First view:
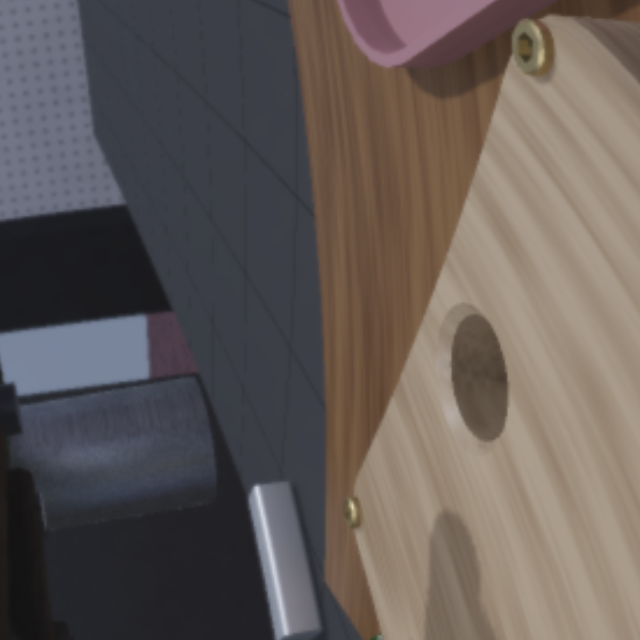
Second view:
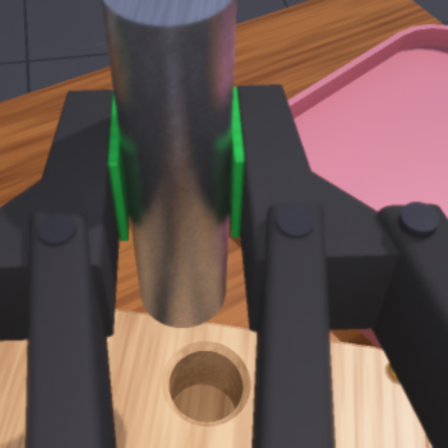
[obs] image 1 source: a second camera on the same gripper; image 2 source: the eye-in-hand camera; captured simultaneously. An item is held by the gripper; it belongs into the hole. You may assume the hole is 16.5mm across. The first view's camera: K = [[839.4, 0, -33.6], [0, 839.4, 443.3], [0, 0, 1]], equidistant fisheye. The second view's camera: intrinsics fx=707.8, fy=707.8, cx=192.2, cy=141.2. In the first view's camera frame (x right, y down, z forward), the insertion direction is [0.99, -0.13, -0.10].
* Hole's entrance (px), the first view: (469, 379)
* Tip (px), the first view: (202, 439)
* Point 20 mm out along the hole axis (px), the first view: (331, 397)
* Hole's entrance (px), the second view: (206, 382)
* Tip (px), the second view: (183, 289)
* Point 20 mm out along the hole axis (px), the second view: (211, 337)
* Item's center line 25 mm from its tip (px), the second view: (179, 205)
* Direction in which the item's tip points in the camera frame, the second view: [0.02, 0.69, 0.73]
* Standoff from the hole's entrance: 36.0 mm
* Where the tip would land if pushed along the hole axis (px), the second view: (179, 376)
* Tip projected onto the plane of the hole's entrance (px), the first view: (454, 404)

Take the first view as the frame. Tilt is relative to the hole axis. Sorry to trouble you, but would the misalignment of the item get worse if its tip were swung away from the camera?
No

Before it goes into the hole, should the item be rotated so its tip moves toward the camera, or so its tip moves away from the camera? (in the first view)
It should be rotated so its tip moves away from the camera.

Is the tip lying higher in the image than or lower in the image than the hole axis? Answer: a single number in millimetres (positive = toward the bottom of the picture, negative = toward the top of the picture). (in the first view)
3.0

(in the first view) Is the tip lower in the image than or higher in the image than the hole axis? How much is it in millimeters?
3.0 mm lower

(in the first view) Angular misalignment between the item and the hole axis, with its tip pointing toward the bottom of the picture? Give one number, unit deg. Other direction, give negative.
-2

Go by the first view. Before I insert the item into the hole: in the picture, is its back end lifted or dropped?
Dropped

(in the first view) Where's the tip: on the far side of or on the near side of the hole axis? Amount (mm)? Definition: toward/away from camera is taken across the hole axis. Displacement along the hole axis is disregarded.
5.4 mm to the far side

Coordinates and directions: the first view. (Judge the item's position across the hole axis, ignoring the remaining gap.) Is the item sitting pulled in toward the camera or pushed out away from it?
Pushed out away from the camera, 5.4 mm.
